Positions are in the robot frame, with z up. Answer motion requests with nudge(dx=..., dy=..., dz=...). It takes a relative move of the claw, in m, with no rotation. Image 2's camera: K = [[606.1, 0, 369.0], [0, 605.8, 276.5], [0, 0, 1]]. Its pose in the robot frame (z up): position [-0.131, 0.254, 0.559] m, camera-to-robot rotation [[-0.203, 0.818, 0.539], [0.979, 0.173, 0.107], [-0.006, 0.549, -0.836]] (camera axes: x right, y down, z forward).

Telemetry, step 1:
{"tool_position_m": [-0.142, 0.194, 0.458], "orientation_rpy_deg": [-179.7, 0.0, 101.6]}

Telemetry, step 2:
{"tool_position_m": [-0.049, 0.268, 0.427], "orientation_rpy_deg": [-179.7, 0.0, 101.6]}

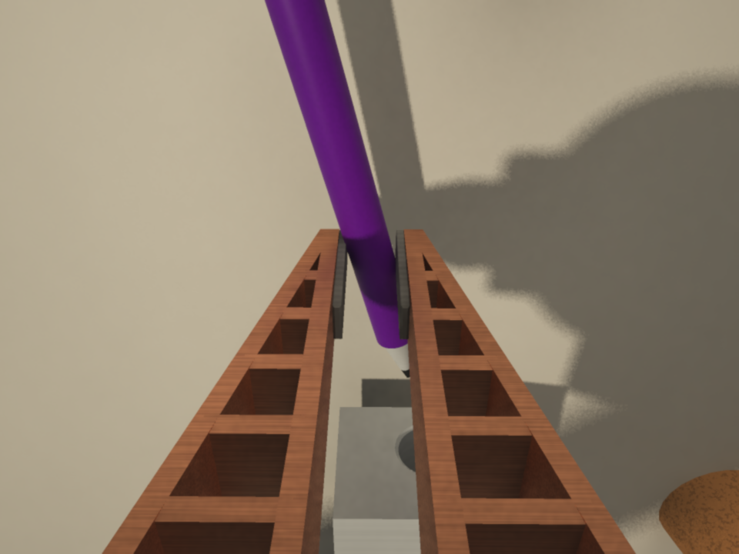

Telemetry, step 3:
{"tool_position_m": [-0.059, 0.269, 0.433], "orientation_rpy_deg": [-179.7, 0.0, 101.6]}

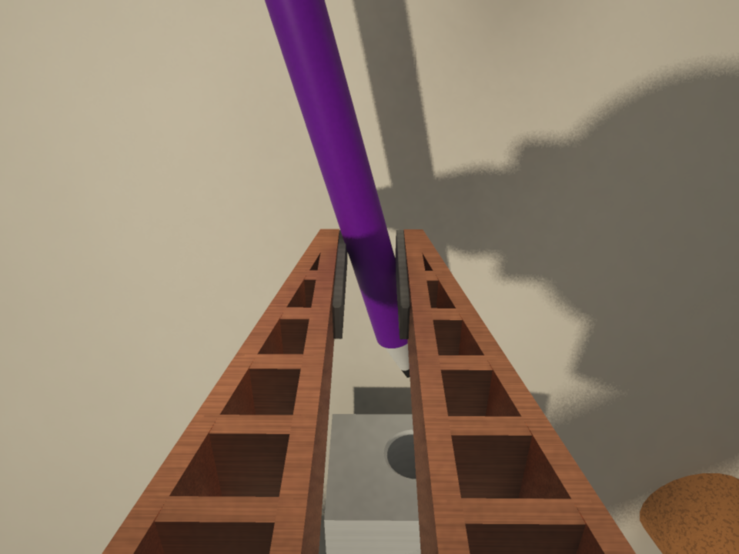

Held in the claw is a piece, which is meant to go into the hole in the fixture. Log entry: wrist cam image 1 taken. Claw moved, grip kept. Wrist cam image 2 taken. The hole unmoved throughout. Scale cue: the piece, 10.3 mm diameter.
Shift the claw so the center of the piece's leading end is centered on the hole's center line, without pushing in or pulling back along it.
nudge(dx=-0.001, dy=0.003, dz=0.006)
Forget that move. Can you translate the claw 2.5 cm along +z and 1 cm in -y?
nudge(dx=0.000, dy=-0.010, dz=0.025)
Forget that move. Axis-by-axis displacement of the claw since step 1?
[0.083, 0.075, -0.025]
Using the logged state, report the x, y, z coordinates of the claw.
[-0.059, 0.269, 0.433]
